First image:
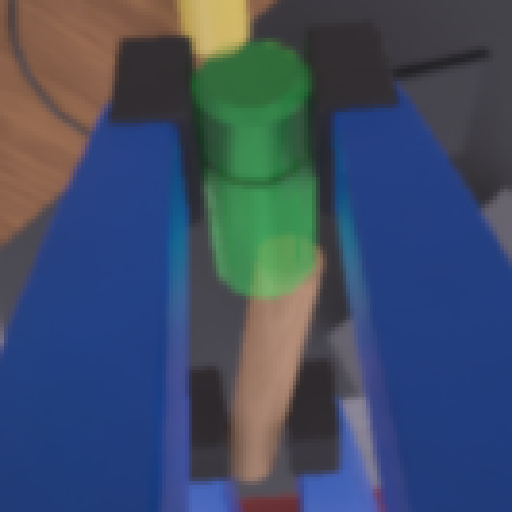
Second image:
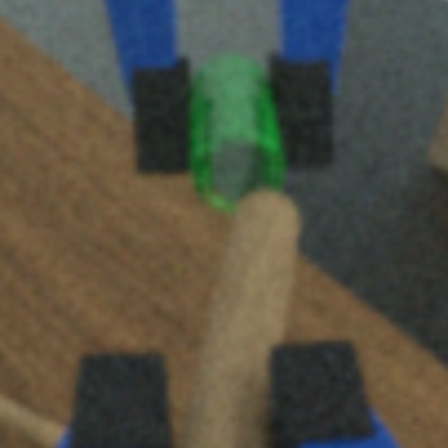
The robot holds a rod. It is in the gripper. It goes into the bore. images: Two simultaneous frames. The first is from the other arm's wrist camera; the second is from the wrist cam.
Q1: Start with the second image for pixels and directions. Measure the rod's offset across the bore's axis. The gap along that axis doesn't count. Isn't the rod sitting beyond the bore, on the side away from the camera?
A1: Yes

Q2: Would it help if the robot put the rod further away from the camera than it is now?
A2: No

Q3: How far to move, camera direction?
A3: 4.8 mm toward the camera.

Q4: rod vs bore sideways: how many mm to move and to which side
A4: 3.5 mm, left

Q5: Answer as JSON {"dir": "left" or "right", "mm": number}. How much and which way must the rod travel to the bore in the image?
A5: {"dir": "left", "mm": 3.5}

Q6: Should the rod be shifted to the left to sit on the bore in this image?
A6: Yes

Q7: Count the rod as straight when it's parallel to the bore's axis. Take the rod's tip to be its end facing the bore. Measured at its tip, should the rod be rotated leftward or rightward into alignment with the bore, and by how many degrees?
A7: Leftward, 8°

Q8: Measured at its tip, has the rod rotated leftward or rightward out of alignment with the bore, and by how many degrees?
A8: Rightward, 8°

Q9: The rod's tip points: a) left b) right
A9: b
